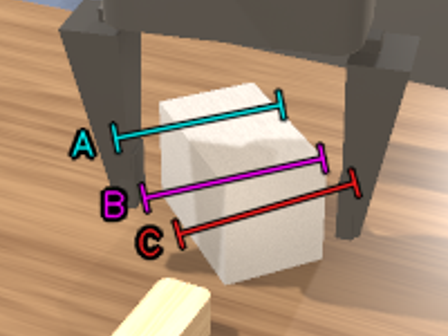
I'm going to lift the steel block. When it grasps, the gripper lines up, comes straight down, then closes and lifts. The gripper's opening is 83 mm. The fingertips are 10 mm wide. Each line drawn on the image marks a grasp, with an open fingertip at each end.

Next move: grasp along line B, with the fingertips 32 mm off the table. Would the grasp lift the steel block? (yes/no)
yes
